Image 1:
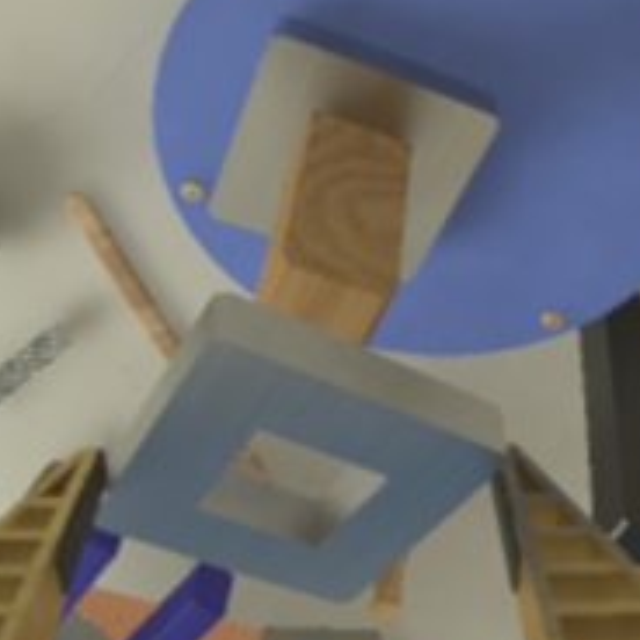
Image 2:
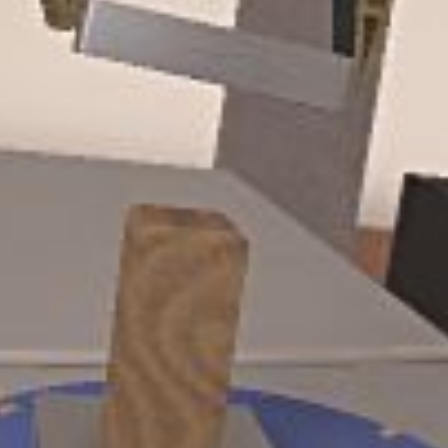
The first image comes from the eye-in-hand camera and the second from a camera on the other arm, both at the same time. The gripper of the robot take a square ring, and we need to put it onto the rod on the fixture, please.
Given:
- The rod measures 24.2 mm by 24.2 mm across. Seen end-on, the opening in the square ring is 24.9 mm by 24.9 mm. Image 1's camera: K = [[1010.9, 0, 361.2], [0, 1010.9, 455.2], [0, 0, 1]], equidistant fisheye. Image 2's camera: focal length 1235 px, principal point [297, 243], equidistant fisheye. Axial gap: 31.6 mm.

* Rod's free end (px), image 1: [319, 316]
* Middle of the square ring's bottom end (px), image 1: [292, 444]
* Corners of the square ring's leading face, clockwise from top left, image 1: [218, 285], [507, 408], [346, 561], [97, 477]
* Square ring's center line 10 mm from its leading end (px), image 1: [290, 487]
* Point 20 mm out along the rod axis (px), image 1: [306, 388]
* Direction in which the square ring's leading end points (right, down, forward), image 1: [-0.01, -0.77, 0.64]
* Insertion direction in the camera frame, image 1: [0.09, -0.76, 0.64]
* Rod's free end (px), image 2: [187, 217]
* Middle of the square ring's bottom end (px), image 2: [209, 77]
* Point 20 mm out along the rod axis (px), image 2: [200, 128]
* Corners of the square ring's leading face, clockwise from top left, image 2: [69, 51], [94, 47], [322, 100], [349, 116]
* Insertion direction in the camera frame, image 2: [-0.15, 0.97, 0.20]
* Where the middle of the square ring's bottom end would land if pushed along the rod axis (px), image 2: [188, 220]
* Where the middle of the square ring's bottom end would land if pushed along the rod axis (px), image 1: [313, 326]
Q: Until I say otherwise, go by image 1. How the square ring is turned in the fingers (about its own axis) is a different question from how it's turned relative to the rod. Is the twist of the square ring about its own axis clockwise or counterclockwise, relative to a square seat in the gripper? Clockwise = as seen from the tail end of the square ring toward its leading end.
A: Clockwise
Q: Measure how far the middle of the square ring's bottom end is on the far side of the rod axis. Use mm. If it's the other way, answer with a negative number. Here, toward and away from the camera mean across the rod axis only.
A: +2.9
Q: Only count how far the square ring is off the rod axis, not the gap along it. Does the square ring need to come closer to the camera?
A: Yes.
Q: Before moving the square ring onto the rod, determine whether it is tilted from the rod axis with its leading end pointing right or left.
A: Left
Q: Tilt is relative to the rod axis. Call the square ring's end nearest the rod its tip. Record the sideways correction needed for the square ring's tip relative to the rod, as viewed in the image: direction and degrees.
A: Right, 6°
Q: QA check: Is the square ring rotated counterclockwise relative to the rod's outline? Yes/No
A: No
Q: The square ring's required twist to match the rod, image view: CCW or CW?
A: CCW
